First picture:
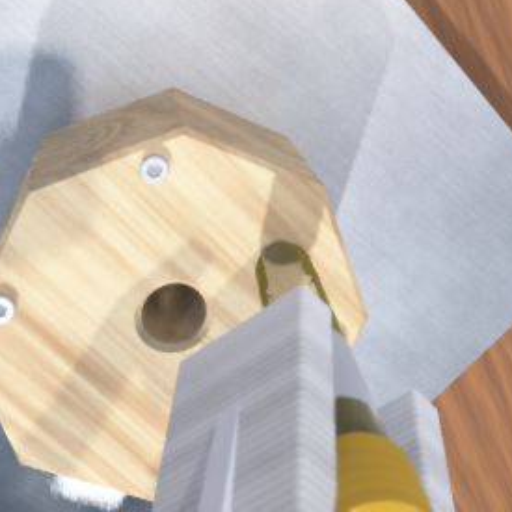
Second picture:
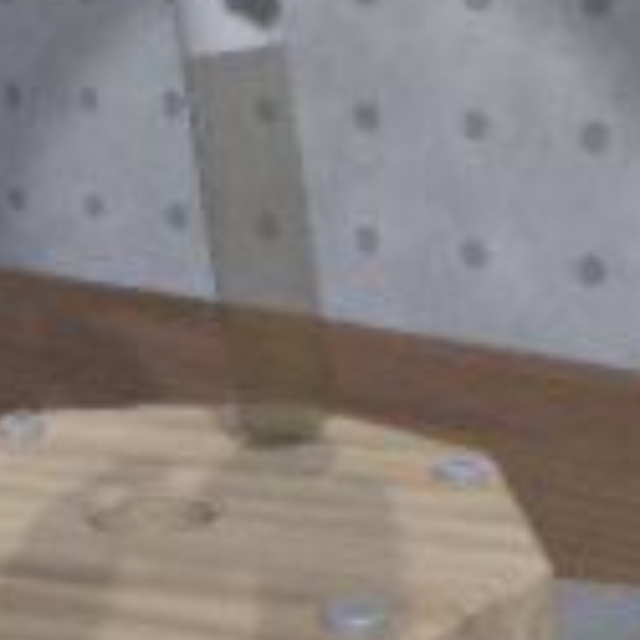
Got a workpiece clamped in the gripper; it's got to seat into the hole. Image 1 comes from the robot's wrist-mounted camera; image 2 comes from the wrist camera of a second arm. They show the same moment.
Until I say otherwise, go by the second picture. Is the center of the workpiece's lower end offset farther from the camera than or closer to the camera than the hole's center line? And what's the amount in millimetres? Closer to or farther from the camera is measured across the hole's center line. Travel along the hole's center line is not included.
18 mm farther

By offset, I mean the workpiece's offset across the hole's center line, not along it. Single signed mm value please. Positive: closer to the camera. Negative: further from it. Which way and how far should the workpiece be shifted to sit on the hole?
18

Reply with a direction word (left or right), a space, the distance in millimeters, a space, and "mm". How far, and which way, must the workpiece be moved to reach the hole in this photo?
left 15 mm

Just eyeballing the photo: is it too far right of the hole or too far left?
It's too far right.

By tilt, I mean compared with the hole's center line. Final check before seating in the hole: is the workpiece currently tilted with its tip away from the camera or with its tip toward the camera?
It is tilted with its tip 2.9° toward the camera.

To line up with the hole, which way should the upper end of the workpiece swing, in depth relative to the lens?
Toward the lens
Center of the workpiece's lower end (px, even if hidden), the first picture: (283, 269)
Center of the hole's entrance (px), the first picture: (174, 316)
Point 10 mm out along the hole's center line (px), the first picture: (177, 341)
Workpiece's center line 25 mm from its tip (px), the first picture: (298, 316)
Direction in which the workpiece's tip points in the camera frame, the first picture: [-0.14, -0.08, 0.99]
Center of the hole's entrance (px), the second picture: (151, 507)
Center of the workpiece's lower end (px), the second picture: (286, 423)
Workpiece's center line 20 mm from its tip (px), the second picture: (262, 255)
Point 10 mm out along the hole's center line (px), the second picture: (147, 417)
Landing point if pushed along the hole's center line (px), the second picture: (287, 446)
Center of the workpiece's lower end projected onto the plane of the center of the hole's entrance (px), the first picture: (281, 263)
